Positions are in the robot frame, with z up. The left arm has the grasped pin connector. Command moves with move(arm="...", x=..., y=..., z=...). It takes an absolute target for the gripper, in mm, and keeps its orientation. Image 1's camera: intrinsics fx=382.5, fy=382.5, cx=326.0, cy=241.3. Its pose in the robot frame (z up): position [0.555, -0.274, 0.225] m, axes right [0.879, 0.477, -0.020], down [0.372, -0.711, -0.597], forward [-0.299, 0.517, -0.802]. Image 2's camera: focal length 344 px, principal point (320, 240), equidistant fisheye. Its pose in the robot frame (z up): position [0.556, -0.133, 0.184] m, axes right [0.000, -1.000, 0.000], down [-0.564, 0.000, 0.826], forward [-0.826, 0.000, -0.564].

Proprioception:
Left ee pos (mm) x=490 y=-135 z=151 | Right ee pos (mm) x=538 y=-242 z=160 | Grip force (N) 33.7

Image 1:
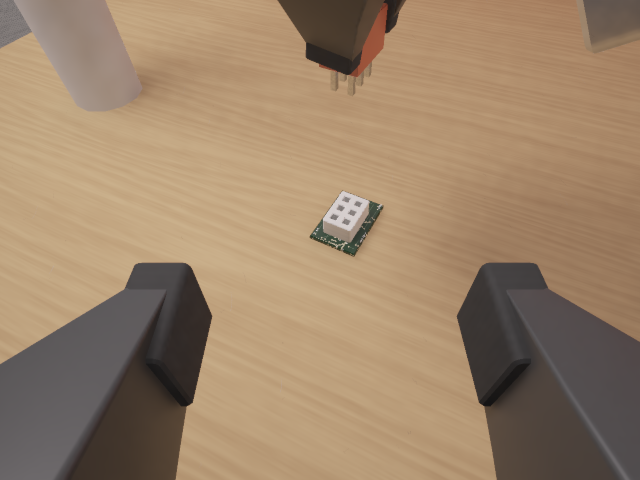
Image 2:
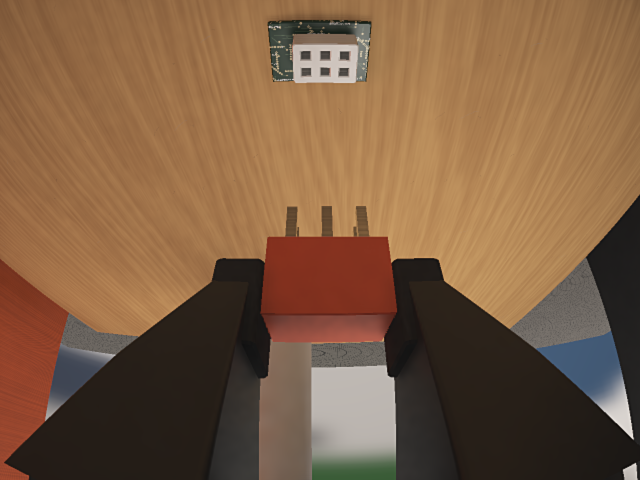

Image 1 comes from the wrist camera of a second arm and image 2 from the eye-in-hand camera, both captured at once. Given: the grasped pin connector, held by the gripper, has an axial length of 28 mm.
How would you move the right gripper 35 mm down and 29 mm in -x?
move(arm="right", x=509, y=-242, z=125)
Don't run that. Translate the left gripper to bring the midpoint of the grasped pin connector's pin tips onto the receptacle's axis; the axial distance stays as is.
move(arm="left", x=490, y=-136, z=151)
